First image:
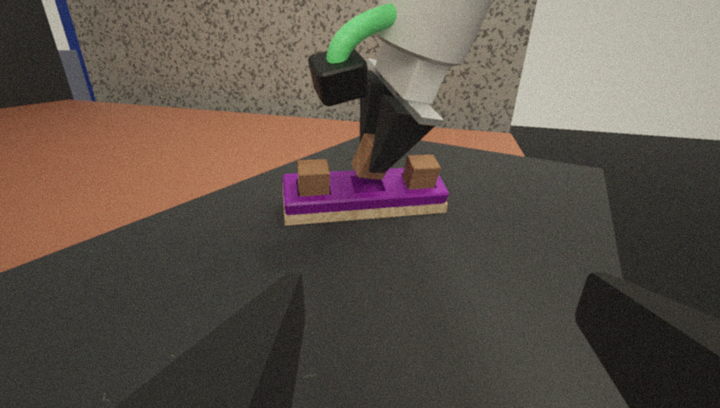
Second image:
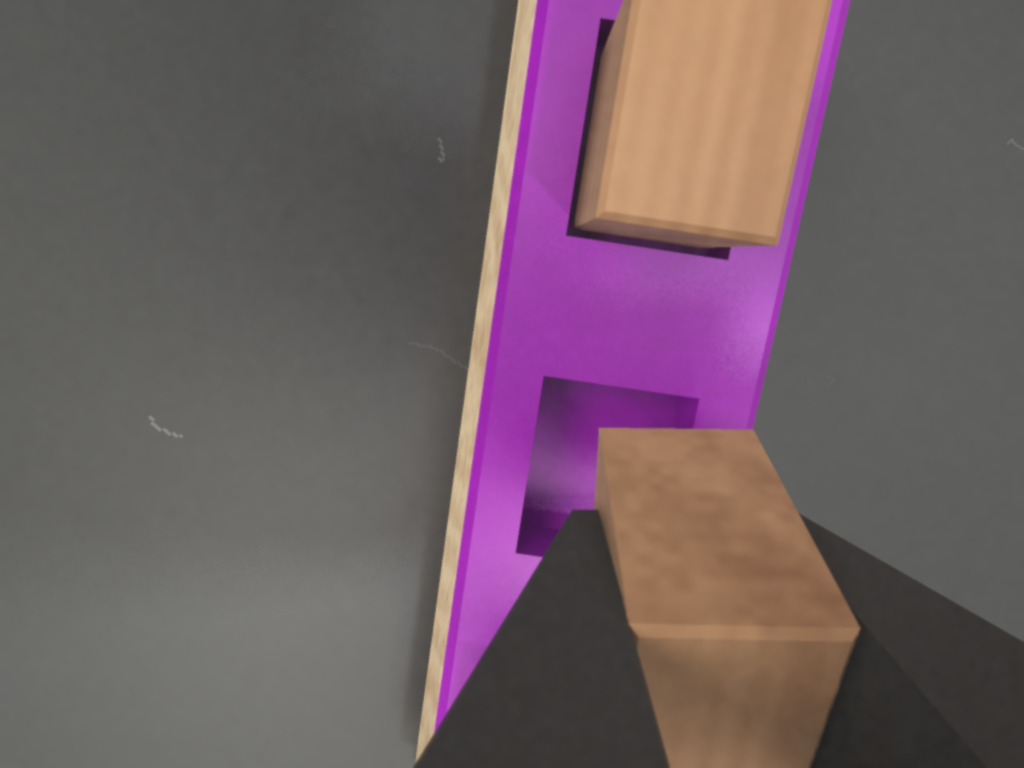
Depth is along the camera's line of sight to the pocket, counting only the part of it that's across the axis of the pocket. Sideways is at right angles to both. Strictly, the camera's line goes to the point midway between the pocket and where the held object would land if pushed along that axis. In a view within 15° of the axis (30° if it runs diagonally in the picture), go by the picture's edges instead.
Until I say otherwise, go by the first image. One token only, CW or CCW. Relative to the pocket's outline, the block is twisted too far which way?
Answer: CCW

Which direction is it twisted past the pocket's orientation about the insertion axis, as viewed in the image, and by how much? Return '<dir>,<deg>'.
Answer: counterclockwise,8.4

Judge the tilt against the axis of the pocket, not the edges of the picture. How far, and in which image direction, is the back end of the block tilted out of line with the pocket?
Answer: 16.0° to the right

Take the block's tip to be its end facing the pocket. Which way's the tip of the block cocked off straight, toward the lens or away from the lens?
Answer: Toward

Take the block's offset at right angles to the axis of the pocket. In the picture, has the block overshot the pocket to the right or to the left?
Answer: It has overshot to the left.

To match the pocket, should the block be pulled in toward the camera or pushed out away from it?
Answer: Pulled in

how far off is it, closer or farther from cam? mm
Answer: farther, 8 mm
